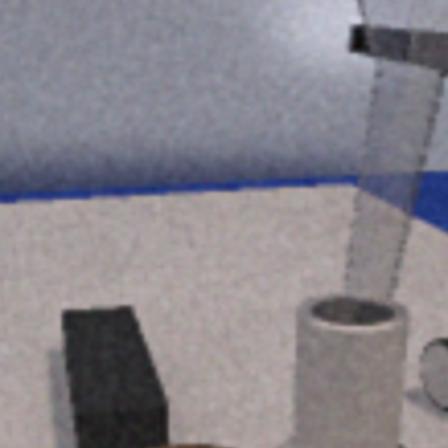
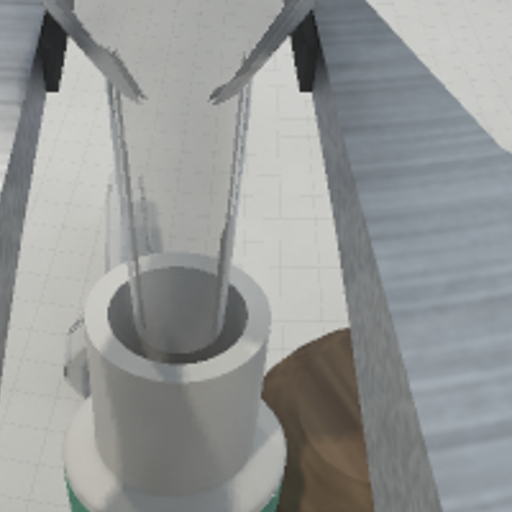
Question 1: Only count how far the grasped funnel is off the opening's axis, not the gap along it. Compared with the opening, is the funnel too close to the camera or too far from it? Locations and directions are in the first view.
Too far
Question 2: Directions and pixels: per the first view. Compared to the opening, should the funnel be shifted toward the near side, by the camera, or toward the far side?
Toward the near side, 2 mm.
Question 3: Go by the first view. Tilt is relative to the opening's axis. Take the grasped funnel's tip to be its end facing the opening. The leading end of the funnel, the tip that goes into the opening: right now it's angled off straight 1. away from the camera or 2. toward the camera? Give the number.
2
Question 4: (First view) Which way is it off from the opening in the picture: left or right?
Right
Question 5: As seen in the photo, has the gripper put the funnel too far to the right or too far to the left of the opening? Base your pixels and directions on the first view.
It has put it too far to the right.
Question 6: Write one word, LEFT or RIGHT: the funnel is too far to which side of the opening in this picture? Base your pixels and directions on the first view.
RIGHT
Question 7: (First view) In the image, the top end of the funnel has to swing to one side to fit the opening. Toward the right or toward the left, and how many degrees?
Toward the left, 7.2°
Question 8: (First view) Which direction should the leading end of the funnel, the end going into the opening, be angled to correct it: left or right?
right
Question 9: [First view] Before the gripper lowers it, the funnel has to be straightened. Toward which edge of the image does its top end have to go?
Left
